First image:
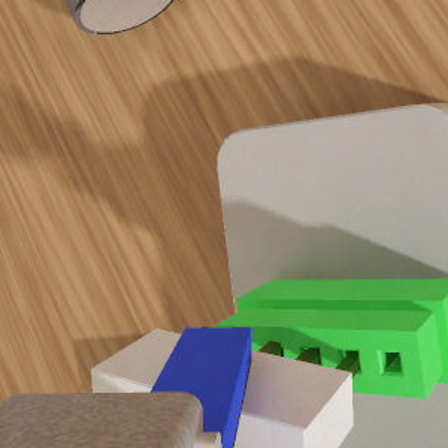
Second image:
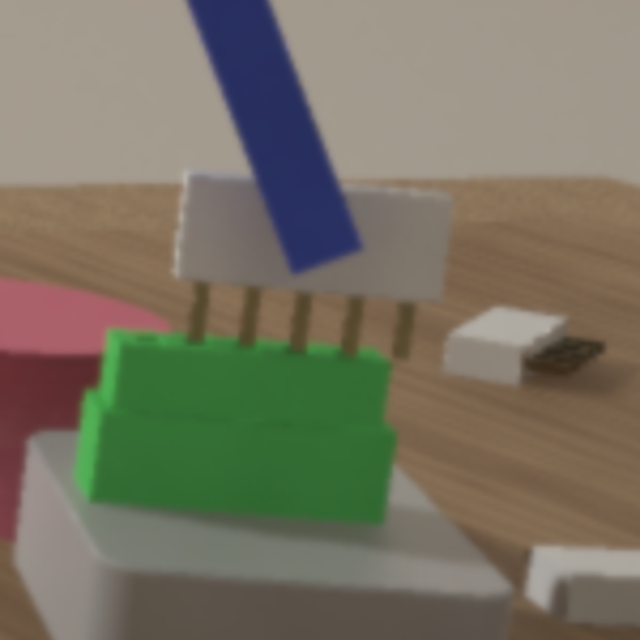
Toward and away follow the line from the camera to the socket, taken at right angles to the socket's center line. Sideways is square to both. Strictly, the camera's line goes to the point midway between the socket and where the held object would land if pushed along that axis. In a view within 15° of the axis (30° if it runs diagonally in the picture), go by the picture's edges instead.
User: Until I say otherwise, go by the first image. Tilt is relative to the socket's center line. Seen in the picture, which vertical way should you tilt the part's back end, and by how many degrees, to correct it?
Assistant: Up, 3°
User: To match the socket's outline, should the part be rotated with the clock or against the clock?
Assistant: against
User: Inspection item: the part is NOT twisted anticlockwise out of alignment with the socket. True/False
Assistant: True
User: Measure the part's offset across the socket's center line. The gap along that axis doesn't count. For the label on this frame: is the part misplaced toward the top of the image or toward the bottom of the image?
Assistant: Top
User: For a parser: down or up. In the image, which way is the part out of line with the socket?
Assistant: up
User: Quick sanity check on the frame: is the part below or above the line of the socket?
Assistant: Above
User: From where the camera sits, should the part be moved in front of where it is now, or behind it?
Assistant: in front
